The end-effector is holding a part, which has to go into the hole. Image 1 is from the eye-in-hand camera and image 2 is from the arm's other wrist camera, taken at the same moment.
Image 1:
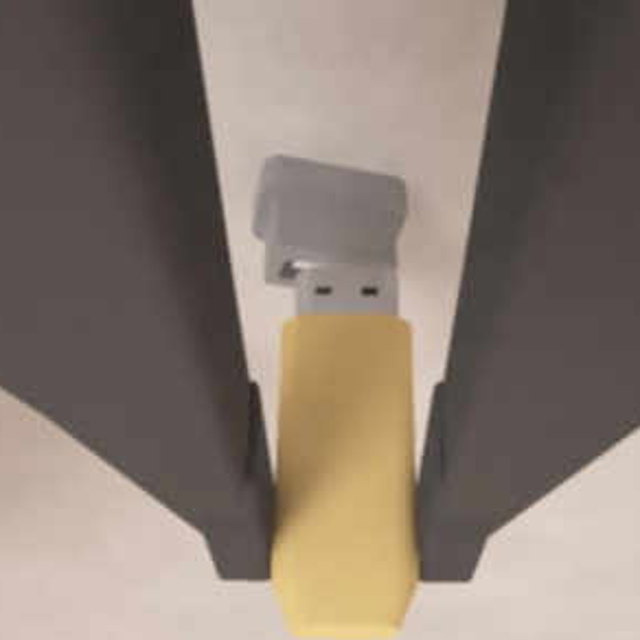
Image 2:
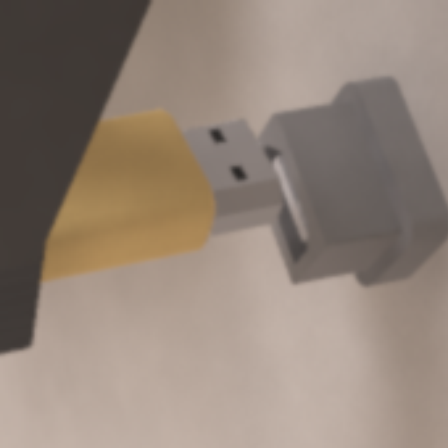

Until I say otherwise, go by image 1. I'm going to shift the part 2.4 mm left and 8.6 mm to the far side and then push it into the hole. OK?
Not yet. Tilt the part's tail end 3° to the near side, pivoting on its tip. Turn it 15° clockwise, as seen from its tail end. Then make that move, and guide it straight in.
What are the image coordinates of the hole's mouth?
(330, 274)
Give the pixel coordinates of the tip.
(347, 275)
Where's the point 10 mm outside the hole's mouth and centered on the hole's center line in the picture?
(331, 328)
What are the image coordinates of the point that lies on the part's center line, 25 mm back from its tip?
(345, 437)
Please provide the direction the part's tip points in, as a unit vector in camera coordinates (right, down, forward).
[0.02, -0.92, 0.39]
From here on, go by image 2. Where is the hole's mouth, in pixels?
(284, 200)
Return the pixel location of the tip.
(258, 164)
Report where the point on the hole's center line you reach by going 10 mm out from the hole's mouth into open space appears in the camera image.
(209, 213)
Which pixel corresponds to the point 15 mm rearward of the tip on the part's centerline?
(132, 188)
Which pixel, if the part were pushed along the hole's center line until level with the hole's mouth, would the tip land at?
(318, 153)
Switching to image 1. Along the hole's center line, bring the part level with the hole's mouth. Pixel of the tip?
(345, 232)
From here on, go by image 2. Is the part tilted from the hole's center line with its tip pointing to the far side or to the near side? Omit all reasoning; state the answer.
Near side
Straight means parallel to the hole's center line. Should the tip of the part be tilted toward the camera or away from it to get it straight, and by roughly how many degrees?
Away from the camera, 3°
